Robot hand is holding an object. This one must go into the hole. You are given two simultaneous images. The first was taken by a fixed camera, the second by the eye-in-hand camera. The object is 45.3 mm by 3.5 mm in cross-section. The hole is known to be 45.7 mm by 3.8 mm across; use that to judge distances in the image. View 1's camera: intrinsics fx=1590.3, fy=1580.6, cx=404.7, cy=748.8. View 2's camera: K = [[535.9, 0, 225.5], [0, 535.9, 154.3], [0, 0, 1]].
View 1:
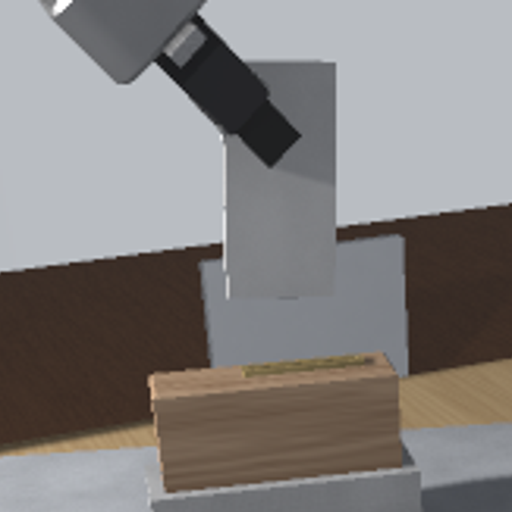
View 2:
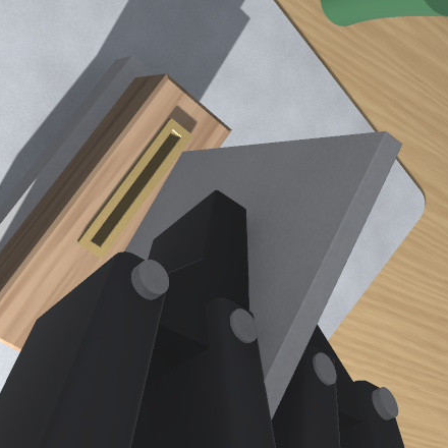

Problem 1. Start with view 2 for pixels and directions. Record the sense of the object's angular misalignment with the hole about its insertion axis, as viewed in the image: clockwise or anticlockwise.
anticlockwise
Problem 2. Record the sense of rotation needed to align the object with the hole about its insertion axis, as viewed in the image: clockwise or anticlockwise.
clockwise
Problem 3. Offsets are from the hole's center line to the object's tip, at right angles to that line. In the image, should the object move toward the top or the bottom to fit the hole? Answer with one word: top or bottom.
top
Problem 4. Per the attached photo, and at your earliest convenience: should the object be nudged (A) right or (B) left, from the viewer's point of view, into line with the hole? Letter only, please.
A
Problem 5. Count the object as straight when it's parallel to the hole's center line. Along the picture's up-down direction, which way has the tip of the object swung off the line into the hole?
Downward
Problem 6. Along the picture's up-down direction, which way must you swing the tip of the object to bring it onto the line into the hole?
Upward
